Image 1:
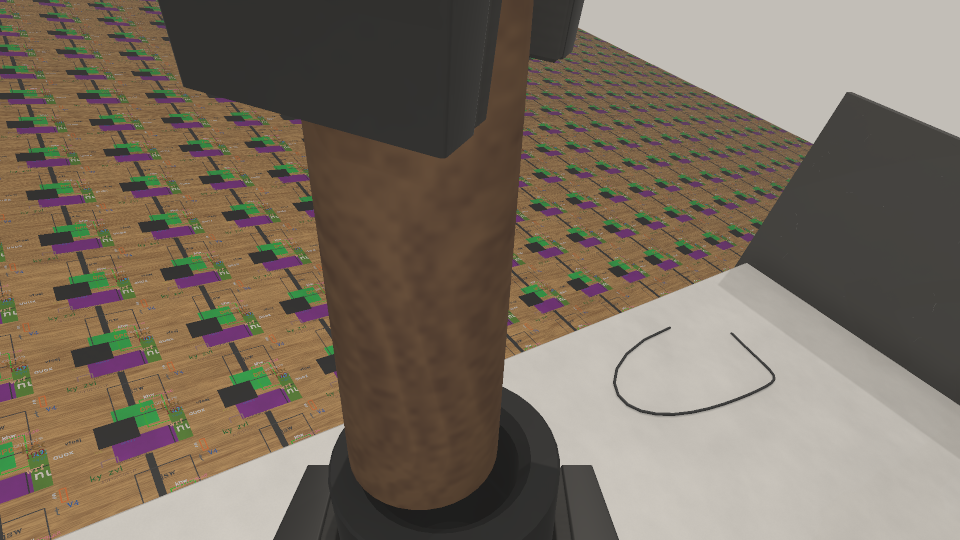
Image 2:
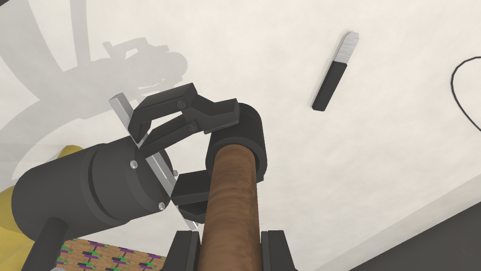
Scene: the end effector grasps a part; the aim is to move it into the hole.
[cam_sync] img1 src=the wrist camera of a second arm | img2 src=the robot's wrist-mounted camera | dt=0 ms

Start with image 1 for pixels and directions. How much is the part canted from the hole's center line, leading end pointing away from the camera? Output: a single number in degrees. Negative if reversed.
1
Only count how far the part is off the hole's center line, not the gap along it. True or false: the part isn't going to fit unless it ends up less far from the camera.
True
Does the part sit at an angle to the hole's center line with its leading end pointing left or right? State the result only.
left
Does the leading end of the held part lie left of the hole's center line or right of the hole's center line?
left
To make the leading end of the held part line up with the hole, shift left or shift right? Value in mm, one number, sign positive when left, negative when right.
-3.1
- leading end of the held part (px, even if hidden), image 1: [424, 448]
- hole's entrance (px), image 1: [445, 453]
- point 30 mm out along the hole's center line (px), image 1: [437, 289]
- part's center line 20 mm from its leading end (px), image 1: [421, 348]
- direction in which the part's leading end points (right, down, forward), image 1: [-0.04, 0.84, 0.54]
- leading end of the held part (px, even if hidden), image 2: [234, 160]
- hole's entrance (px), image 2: [236, 164]
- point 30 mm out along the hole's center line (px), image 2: [234, 200]
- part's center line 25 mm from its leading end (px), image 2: [233, 190]
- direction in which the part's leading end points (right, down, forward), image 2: [0.01, -0.49, 0.87]
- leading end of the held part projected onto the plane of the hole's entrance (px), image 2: [234, 159]
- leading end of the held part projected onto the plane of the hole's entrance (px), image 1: [424, 451]
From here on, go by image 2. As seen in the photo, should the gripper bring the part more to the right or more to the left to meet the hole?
It should bring it more to the right.
